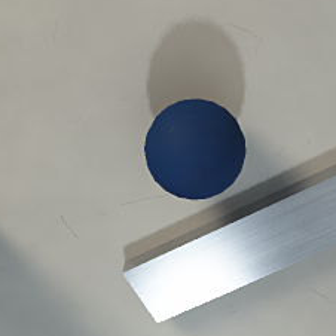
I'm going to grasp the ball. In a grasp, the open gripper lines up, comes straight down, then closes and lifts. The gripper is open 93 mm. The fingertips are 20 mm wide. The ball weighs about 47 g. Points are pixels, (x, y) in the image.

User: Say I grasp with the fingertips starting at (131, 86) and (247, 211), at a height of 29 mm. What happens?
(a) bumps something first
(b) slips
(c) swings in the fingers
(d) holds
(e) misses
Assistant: d
